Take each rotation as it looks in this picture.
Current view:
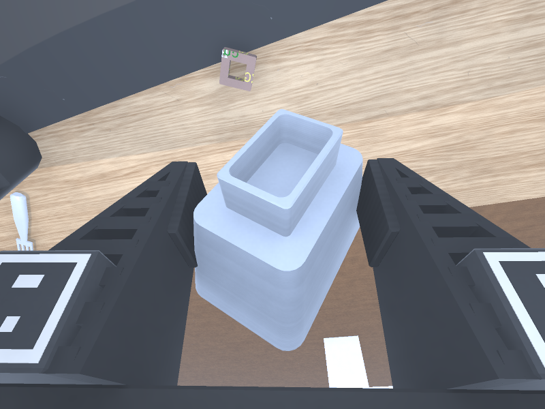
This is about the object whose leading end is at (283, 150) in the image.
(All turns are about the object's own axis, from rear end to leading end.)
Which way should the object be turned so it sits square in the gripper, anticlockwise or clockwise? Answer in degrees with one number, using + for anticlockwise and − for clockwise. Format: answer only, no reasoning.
31
